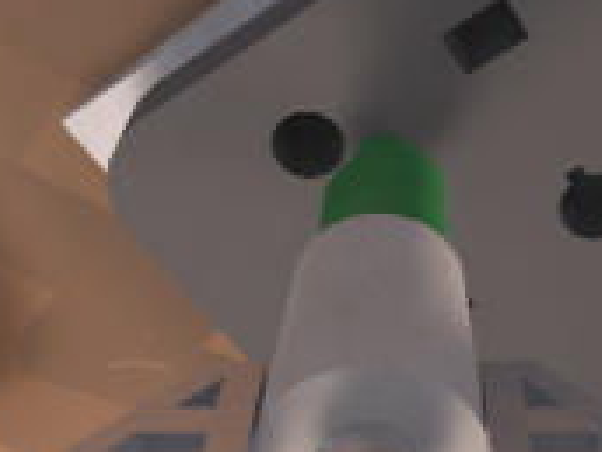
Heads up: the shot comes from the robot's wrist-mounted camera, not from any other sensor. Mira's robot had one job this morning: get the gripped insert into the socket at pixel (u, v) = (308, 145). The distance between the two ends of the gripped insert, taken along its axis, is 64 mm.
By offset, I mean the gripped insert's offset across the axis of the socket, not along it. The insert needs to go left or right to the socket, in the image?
Left
